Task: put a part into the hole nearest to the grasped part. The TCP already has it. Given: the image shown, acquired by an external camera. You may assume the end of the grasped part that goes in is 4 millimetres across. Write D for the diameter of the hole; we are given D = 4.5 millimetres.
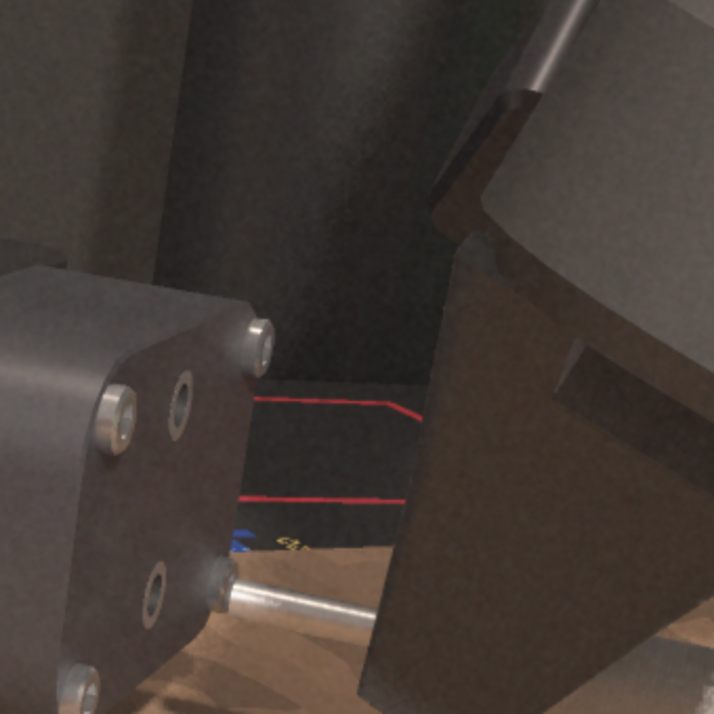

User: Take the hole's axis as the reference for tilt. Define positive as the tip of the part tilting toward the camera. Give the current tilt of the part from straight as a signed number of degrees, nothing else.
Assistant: 6

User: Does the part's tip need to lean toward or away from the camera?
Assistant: It needs to lean away from the camera.

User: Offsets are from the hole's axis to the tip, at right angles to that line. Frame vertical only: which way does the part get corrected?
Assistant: Toward the bottom

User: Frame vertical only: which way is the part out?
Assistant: Toward the top

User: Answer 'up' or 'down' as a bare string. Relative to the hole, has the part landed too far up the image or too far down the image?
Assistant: up
